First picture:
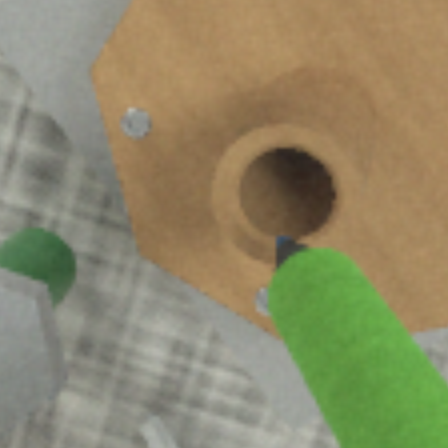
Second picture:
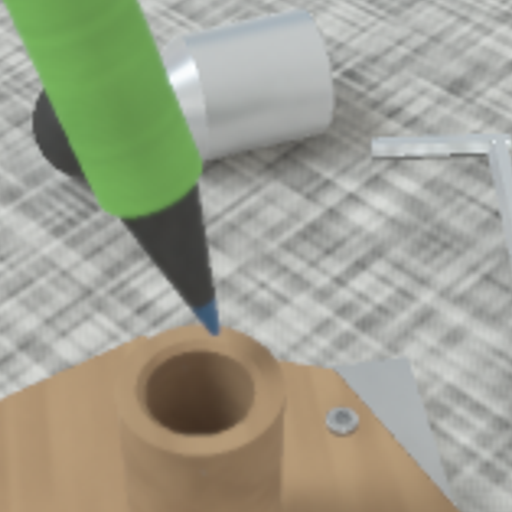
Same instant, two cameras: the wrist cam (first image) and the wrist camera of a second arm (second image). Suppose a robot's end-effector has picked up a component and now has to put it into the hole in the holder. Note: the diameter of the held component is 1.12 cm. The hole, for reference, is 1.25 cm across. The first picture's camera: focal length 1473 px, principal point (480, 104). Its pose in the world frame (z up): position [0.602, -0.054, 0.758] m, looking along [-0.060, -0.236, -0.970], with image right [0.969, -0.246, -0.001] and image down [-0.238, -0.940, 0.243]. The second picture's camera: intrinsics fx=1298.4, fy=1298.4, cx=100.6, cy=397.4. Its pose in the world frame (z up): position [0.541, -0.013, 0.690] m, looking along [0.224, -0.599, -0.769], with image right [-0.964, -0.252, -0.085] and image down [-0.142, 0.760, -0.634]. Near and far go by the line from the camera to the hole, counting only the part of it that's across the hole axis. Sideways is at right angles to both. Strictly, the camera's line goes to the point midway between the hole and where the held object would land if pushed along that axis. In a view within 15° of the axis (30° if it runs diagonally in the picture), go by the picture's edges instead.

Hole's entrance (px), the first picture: (286, 196)
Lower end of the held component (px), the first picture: (280, 239)
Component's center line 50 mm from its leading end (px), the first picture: (381, 395)
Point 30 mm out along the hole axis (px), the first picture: (250, 280)
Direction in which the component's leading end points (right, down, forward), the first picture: [-0.31, -0.21, 0.93]
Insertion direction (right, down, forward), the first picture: [0.00, -0.24, 0.97]
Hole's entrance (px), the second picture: (199, 387)
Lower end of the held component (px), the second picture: (215, 333)
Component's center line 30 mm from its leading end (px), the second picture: (118, 109)
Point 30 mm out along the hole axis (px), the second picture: (190, 183)
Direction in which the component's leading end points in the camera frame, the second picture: [0.37, 0.69, 0.63]
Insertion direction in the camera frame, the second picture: [0.09, 0.63, 0.77]
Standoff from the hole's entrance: 4.9 mm
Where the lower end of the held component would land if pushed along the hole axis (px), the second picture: (216, 362)
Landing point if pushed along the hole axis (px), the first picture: (285, 227)
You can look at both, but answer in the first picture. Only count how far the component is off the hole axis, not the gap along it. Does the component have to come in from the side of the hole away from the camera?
Yes
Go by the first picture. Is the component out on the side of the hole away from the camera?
Yes
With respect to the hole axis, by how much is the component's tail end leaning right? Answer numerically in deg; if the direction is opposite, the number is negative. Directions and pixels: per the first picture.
16
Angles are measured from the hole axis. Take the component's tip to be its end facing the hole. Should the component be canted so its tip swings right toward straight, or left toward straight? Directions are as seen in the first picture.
Right
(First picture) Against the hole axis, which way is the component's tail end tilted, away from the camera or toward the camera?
Toward
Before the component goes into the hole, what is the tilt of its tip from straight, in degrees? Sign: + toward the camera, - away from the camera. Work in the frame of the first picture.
-9°
